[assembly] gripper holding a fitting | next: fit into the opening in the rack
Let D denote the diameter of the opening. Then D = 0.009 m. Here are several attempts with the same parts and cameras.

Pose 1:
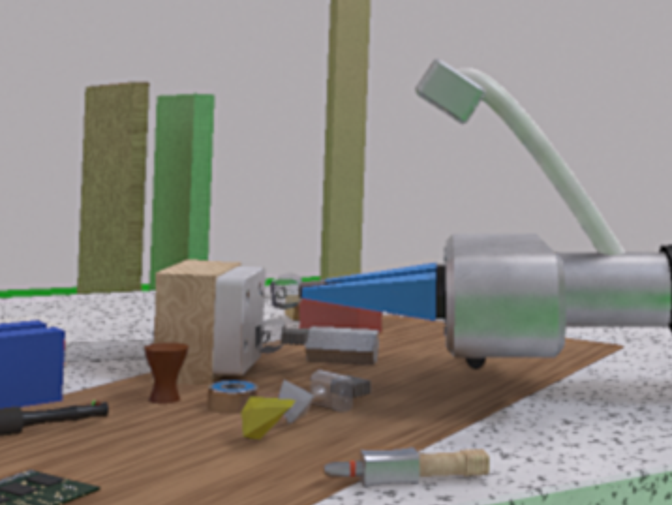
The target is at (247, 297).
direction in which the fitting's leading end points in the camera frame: [-1.00, 0.07, -0.02]

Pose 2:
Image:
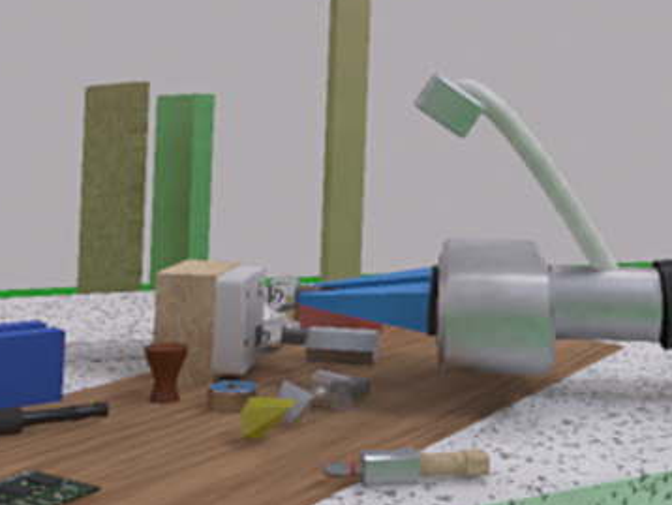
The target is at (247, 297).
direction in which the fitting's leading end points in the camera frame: [-1.00, -0.03, 0.00]

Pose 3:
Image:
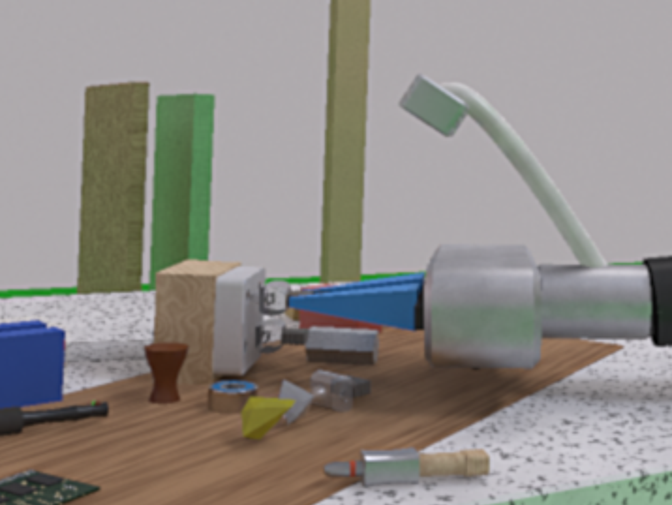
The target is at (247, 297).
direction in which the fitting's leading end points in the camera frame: [-1.00, -0.03, 0.03]

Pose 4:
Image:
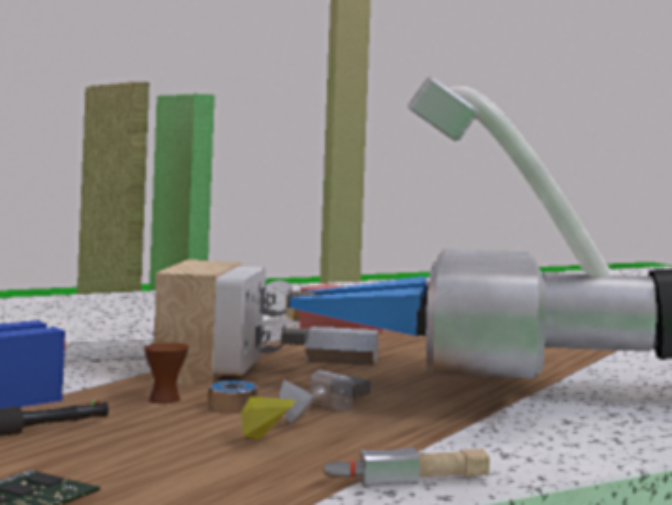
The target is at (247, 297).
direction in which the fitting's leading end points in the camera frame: [-1.00, -0.03, 0.03]

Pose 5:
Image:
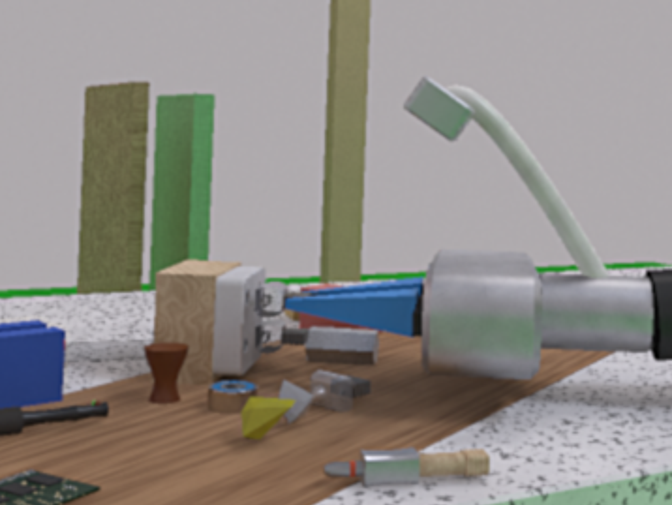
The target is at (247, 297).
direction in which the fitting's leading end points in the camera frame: [-1.00, -0.03, 0.03]

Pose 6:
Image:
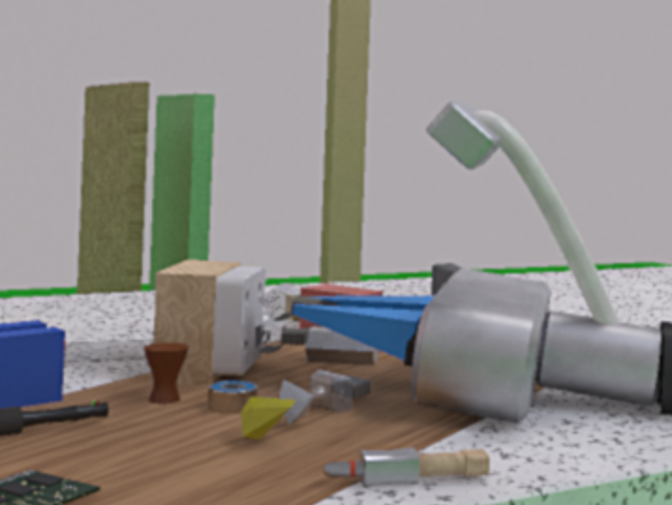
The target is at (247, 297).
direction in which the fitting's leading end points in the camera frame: [-0.98, -0.14, 0.14]

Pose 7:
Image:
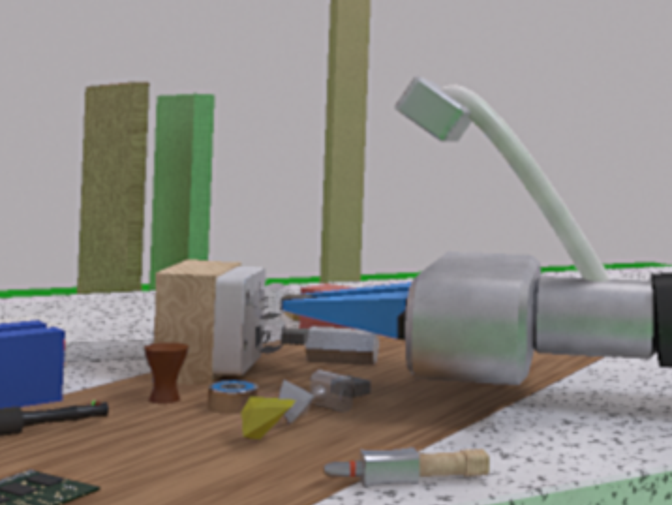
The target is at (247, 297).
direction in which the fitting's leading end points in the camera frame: [-0.99, -0.02, 0.13]

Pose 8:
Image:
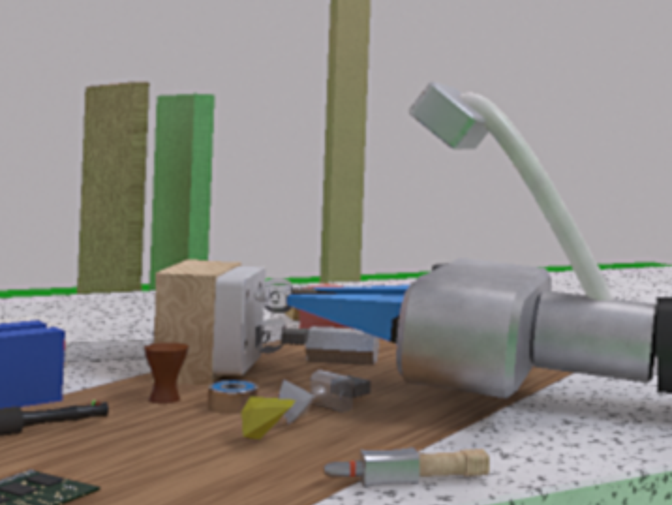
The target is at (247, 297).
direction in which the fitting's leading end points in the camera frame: [-0.98, -0.05, -0.22]
